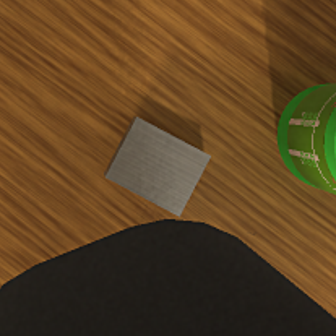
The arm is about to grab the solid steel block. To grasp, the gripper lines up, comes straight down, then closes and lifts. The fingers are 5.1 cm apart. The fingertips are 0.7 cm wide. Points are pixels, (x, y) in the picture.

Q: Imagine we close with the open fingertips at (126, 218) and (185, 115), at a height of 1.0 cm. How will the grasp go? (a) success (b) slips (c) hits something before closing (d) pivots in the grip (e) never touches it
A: a
